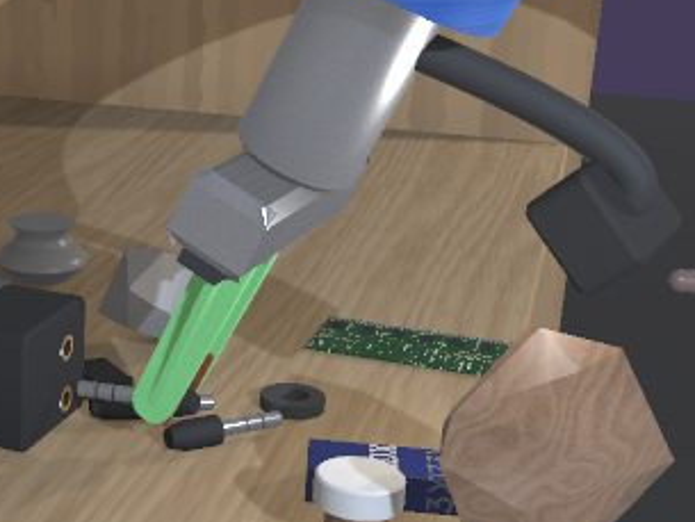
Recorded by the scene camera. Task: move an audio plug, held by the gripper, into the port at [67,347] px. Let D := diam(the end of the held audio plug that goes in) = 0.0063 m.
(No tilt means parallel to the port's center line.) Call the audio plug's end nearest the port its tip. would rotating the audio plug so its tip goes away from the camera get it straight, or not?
no

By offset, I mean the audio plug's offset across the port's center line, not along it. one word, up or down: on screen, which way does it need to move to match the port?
up

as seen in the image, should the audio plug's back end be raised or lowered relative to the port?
it should be lowered.

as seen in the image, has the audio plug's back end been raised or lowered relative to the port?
it's been raised.
